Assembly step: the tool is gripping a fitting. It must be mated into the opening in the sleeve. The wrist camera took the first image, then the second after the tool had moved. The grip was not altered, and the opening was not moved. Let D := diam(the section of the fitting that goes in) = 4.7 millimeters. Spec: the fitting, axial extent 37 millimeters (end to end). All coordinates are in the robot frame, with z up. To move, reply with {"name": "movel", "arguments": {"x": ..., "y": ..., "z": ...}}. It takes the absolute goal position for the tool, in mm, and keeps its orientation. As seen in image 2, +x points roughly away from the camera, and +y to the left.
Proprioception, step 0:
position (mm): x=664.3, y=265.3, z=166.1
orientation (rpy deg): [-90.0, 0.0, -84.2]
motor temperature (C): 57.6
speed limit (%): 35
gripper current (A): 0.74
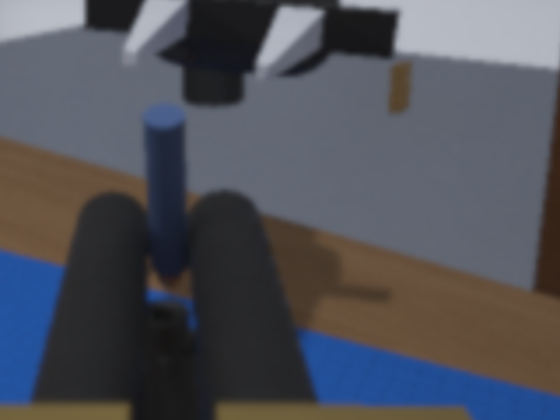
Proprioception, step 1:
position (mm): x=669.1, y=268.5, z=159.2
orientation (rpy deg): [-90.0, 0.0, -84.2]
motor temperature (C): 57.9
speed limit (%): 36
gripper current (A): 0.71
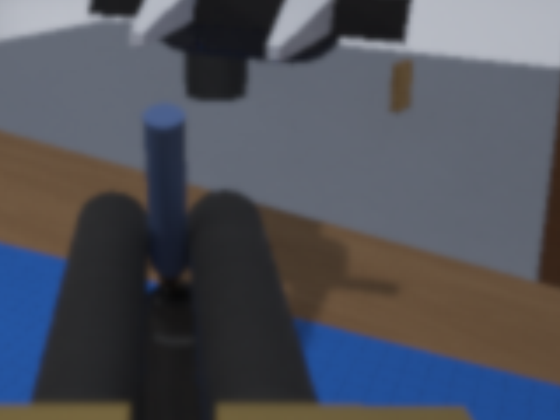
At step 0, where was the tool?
x=664.3, y=265.3, z=166.1
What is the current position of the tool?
x=669.1, y=268.5, z=159.2
